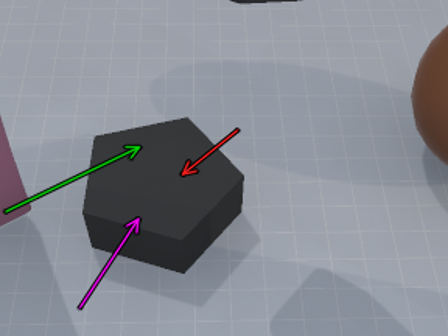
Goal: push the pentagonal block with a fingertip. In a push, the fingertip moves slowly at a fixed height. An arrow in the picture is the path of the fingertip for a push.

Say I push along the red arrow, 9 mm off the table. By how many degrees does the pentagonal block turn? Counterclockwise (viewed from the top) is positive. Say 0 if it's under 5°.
0
